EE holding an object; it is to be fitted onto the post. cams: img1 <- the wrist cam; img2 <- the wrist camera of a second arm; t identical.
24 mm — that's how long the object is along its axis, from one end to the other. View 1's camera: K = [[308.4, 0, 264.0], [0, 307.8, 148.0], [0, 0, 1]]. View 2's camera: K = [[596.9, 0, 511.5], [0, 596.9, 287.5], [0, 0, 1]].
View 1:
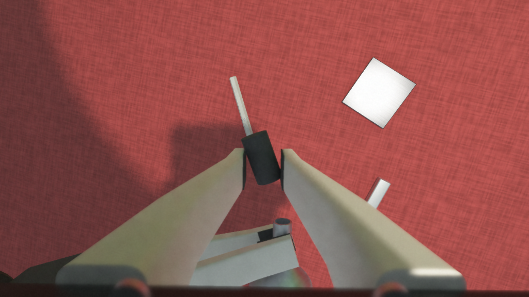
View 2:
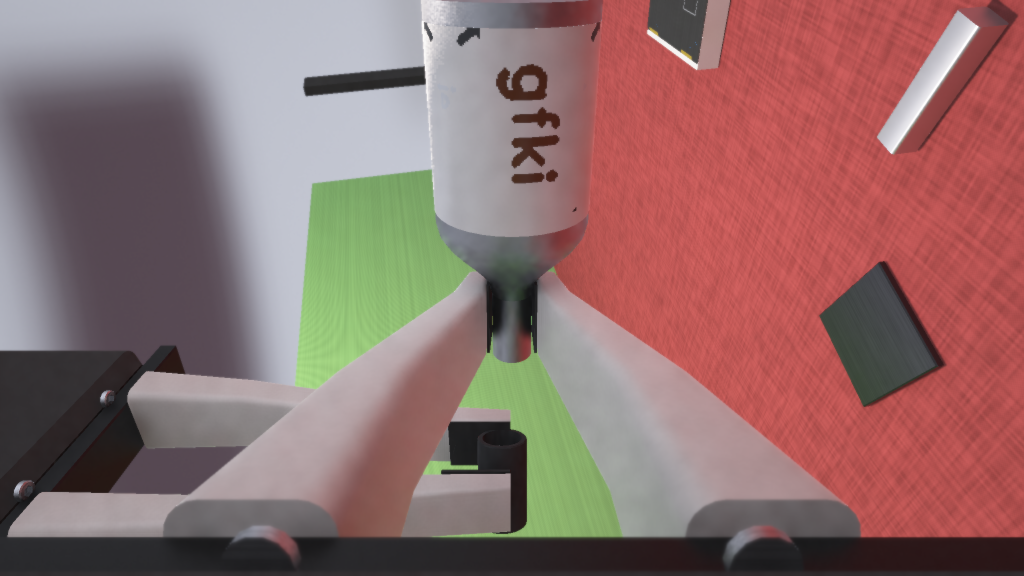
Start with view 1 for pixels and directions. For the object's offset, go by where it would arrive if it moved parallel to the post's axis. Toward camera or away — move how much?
3.0 mm away from the camera.
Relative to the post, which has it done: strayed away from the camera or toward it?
toward
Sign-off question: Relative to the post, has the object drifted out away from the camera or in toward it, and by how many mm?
In toward the camera, 3.0 mm
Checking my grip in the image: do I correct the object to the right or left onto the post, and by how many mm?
Right, 7.0 mm
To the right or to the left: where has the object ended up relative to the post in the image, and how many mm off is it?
To the left, 7.0 mm
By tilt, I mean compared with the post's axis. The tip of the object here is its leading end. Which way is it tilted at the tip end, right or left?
right
